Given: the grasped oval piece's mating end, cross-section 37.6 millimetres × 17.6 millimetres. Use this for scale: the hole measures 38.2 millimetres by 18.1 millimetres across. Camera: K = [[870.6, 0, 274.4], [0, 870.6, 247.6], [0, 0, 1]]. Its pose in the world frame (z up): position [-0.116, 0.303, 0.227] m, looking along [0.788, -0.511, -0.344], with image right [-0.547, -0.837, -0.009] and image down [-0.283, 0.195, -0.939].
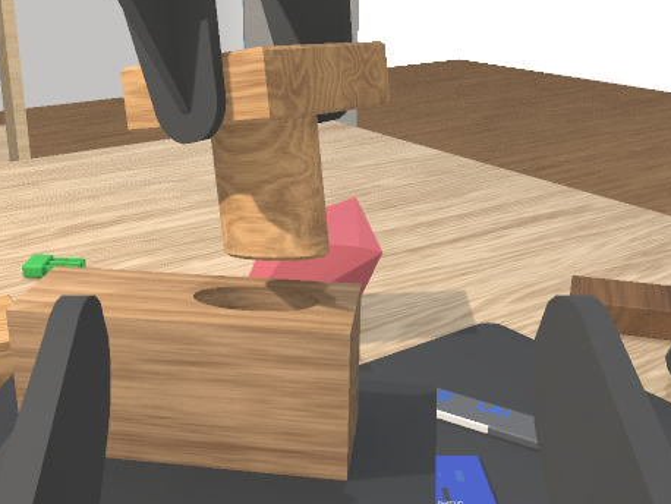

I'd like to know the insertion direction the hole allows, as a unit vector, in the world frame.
[0.00, 0.00, -1.00]

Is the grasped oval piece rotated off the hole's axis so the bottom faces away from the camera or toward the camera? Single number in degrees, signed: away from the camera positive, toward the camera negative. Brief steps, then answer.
If it were straight, the grasped oval piece would be seen about 69° from end-on
It's seen about 80° from end-on
Its back end leans 80 - 69 = 11° away from the camera, so its bottom points toward the camera
So: -11

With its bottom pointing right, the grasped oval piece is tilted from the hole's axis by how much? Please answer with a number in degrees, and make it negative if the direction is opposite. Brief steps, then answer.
Bottom at [275, 254]
50 mm back along its center line: [256, 80]
If it were straight, that would be at [273, 81]
The difference has a component of 17.0 px left
At about 3.63 px/mm, that's 17.0 / 3.63 = 4.7 mm
Its back end leans asin(4.7 / 50) = 5° that way, so its bottom points right
So: 5

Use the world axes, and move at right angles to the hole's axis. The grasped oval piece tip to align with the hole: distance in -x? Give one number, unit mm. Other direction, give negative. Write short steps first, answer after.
Move right ≈ -6.0 mm, along [-0.53, -0.85, 0.00]
Move away from the camera ≈ 0.7 mm, along [0.85, -0.53, 0.00]
x: -6.0 × -0.53 + 0.7 × 0.85 = 3.8 mm
So: -3.8

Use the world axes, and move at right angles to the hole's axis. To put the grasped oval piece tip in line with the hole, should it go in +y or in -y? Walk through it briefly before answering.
Move right ≈ -6.0 mm, along [-0.53, -0.85, 0.00]
Move away from the camera ≈ 0.7 mm, along [0.85, -0.53, 0.00]
y: -6.0 × -0.85 + 0.7 × -0.53 = 4.7 mm
So: +y

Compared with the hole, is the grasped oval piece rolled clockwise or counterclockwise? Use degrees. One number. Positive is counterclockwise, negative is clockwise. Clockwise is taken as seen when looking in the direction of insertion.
-30

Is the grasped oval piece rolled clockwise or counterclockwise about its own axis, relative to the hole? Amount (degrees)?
Clockwise, 30°

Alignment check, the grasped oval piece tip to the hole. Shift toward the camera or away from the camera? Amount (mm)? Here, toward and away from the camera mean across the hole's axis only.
Away, 0.7 mm
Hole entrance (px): [255, 298]
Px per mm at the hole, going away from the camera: 1.3
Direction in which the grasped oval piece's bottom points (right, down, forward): [0.11, 0.98, 0.17]
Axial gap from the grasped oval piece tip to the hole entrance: 14.1 mm
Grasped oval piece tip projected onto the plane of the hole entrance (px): [275, 299]
